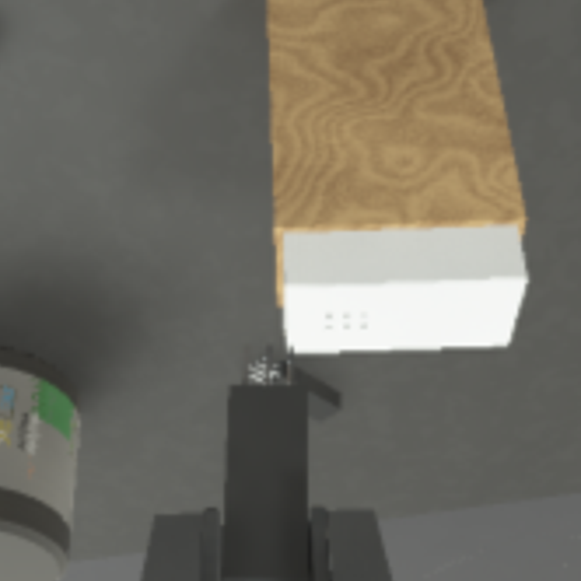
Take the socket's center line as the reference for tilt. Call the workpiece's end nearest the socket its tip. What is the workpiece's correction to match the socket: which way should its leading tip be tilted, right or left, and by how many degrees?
Left, 2 degrees

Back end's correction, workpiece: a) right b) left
a

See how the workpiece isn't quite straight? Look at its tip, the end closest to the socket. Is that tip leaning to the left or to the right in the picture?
Right

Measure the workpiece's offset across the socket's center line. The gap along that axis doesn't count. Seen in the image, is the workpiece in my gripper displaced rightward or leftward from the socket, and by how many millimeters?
Leftward, 10.2 mm

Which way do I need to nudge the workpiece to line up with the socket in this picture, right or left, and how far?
Right, 10.2 mm

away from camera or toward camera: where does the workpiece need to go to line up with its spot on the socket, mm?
away from camera, 22.1 mm
